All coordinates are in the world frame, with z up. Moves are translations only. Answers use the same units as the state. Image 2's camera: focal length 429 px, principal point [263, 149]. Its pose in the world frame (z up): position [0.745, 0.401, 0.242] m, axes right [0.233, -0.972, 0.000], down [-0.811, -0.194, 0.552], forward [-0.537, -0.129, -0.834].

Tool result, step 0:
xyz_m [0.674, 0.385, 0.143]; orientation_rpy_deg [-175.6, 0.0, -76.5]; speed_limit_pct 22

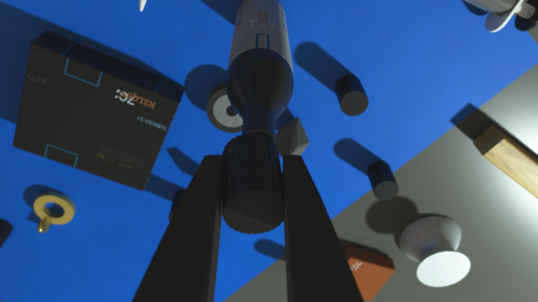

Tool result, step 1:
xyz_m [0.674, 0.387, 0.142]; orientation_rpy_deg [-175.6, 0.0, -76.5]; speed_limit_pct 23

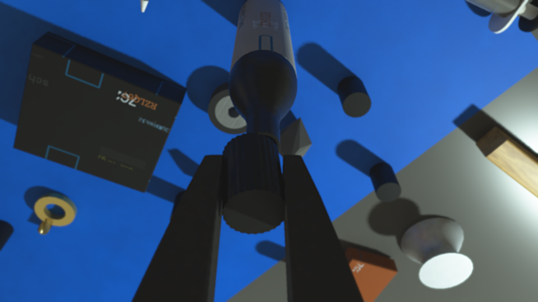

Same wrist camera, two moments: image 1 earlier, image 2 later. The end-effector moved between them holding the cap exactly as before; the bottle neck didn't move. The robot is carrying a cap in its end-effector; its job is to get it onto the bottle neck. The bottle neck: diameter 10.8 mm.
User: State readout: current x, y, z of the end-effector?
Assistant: [0.674, 0.387, 0.142]

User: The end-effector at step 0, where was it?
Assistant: [0.674, 0.385, 0.143]

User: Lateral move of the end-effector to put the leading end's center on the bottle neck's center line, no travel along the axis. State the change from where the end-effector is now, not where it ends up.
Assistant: [0.000, -0.004, 0.000]

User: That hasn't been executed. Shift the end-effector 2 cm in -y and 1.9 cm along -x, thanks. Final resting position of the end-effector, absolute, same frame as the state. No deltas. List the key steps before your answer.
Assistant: Now at [0.674, 0.387, 0.142]
Move by [-0.019, -0.020, 0.000]
x: 0.674 - 0.019 = 0.655
y: 0.387 - 0.020 = 0.367
z: 0.142 + 0.000 = 0.142
Answer: [0.655, 0.367, 0.142]
